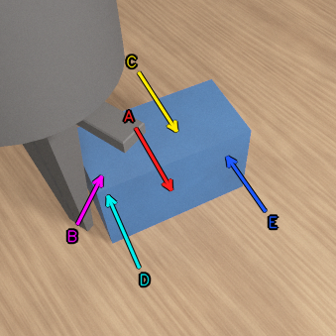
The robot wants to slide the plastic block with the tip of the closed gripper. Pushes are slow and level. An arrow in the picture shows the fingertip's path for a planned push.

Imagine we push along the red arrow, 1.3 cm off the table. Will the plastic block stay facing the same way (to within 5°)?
Yes.
